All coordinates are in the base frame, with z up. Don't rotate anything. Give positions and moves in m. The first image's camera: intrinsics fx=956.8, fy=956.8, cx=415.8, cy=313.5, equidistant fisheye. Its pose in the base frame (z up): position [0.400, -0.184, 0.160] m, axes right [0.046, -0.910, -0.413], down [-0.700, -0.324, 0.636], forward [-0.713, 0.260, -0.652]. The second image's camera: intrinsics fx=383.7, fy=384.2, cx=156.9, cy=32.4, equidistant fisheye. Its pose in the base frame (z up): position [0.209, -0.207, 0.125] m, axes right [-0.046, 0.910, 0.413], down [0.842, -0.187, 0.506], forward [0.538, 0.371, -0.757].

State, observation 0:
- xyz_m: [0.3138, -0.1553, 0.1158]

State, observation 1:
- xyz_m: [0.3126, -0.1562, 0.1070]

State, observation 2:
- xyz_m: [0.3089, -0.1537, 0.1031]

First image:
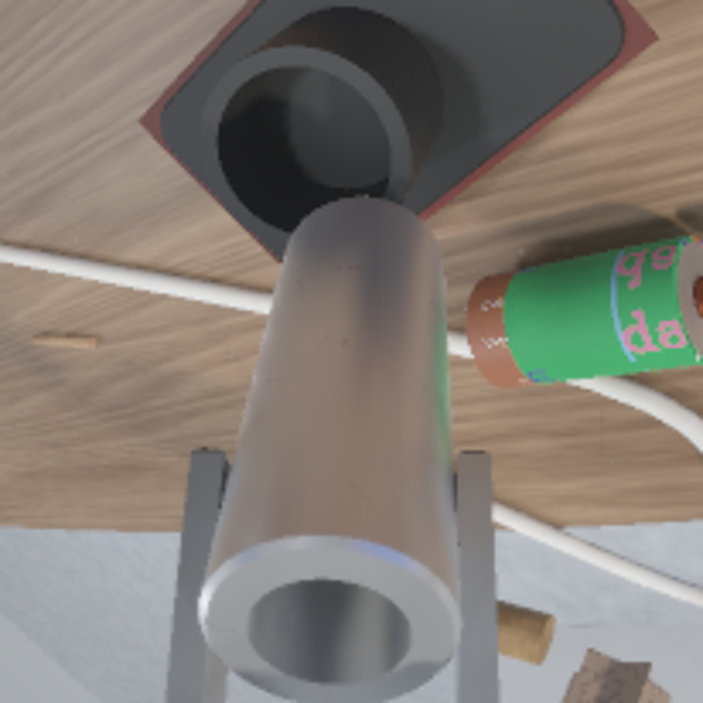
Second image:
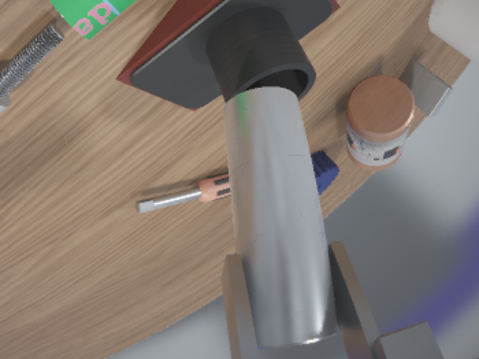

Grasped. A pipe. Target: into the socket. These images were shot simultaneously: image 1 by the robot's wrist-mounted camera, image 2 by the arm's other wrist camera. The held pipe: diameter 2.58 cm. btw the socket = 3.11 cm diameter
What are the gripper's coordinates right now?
[0.3089, -0.1537, 0.1031]

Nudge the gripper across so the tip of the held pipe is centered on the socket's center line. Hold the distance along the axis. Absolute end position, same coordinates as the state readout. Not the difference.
[0.3213, -0.1384, 0.1031]

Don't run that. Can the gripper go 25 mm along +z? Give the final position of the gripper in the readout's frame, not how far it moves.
[0.3089, -0.1537, 0.1281]

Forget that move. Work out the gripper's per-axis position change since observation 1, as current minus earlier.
[-0.0037, 0.0025, -0.0039]
